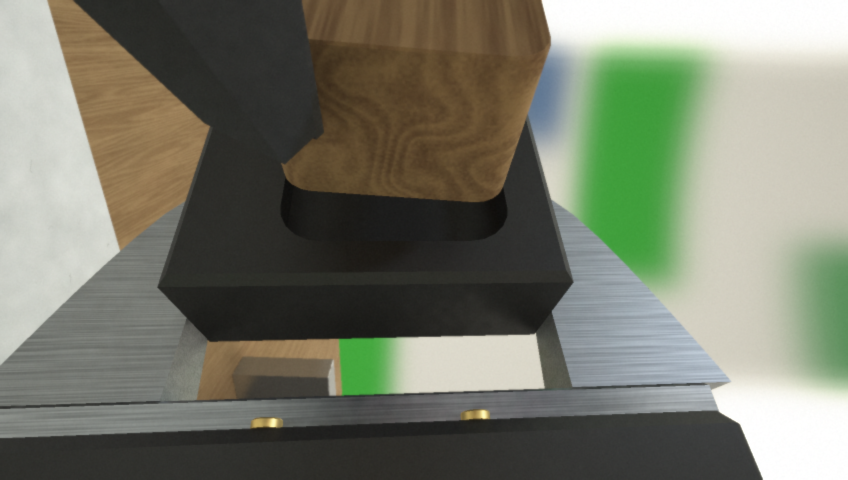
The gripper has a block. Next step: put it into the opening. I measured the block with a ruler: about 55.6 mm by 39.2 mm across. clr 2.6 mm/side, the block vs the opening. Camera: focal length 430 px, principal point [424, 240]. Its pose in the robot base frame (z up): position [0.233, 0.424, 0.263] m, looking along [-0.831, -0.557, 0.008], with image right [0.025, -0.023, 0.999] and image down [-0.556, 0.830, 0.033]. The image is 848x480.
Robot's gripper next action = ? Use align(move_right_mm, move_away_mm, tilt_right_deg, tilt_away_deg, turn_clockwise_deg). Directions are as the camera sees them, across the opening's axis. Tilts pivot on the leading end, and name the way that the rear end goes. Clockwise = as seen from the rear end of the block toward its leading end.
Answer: align(-1.4, -0.4, 0, 0, -5)
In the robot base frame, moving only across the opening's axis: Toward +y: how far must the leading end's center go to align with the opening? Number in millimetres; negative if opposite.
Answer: 0
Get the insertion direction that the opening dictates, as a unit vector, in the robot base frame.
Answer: [-1.00, 0.00, -0.04]
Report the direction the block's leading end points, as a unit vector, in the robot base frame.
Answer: [-1.00, 0.01, -0.05]
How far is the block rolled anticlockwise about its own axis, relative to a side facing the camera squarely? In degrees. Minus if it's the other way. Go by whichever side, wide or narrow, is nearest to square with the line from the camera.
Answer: -2
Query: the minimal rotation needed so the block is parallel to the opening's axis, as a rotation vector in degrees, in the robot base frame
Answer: [0, 0, 0]
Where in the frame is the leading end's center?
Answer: [402, 94]
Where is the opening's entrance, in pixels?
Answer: [394, 128]
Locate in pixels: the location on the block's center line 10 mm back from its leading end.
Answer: [403, 50]
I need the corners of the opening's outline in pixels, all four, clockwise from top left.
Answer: [307, 46], [476, 51], [513, 240], [274, 241]
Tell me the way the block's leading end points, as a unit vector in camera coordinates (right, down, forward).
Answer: [-0.07, 0.56, 0.83]
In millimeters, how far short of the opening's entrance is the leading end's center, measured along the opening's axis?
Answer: 9 mm
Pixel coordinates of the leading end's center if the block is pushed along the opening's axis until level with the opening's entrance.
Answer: [401, 127]
